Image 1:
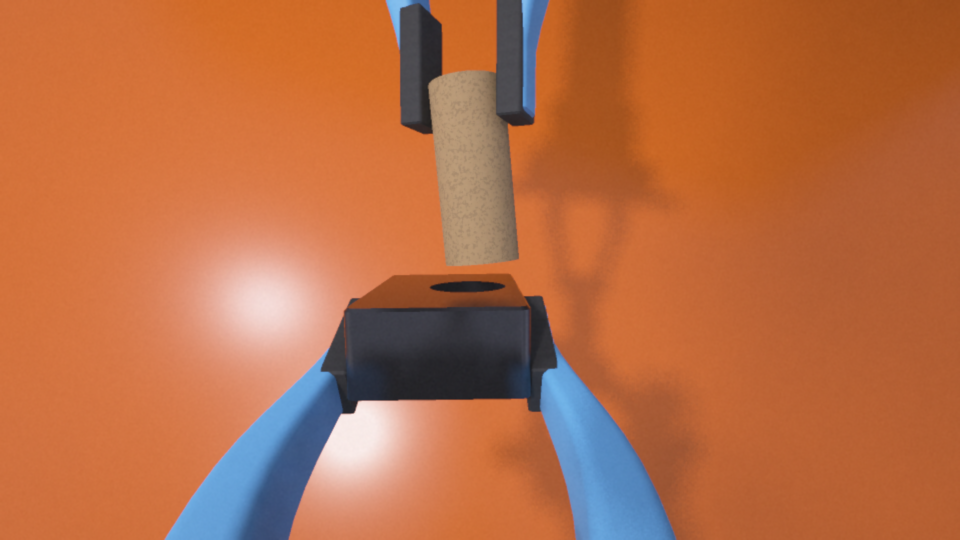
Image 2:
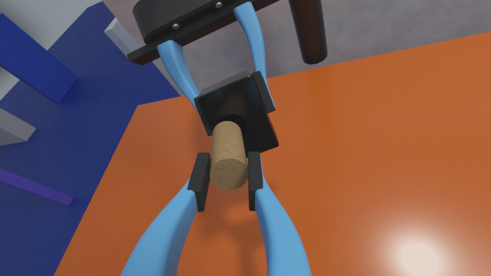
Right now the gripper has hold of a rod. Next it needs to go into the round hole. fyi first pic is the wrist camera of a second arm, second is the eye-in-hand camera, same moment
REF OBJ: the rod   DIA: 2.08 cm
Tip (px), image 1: [482, 261]
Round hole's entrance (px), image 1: [467, 286]
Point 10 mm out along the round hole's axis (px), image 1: [467, 251]
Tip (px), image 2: [227, 134]
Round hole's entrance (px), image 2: [232, 127]
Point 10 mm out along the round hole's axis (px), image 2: [232, 133]
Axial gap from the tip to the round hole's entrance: 7 mm
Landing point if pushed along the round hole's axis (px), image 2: [227, 130]
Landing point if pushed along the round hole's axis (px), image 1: [482, 285]

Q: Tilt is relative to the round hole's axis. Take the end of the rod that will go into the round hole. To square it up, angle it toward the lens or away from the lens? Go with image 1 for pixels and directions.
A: Away from the lens

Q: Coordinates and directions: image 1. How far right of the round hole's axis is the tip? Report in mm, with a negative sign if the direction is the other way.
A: 4

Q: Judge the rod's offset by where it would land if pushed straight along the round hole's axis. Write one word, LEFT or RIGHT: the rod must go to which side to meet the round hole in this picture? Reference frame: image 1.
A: LEFT

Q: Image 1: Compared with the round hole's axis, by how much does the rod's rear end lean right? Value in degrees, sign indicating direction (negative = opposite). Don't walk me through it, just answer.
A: -4

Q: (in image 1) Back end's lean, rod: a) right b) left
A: b

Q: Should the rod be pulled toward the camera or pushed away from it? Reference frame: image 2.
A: pulled

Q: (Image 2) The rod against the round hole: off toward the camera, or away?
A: away
